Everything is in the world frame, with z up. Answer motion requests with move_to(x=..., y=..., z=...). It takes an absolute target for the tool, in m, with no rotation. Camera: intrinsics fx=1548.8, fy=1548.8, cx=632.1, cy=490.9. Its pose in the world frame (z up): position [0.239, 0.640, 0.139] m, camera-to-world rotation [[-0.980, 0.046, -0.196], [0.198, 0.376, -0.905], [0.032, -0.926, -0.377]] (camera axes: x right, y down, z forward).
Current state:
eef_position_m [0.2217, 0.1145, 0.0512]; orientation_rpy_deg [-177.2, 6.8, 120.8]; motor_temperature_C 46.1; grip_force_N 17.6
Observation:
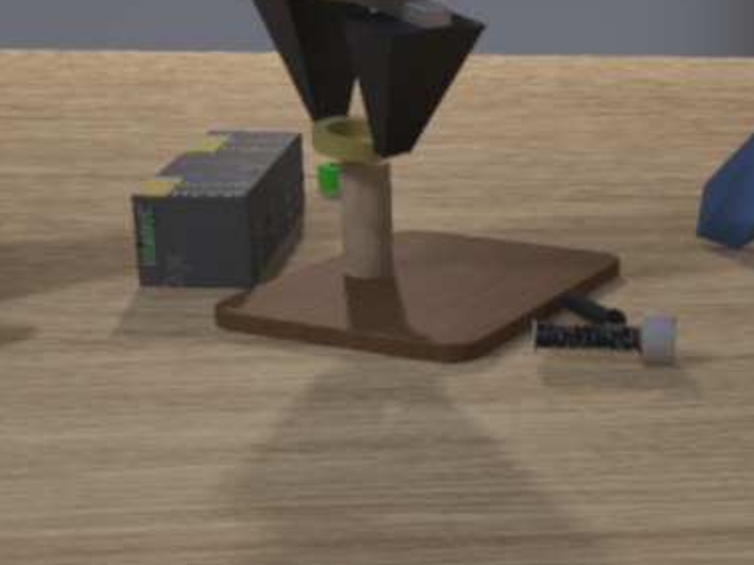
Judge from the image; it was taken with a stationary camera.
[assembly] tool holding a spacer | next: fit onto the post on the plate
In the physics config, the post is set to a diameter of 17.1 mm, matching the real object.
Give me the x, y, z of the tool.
[0.2217, 0.1145, 0.0512]
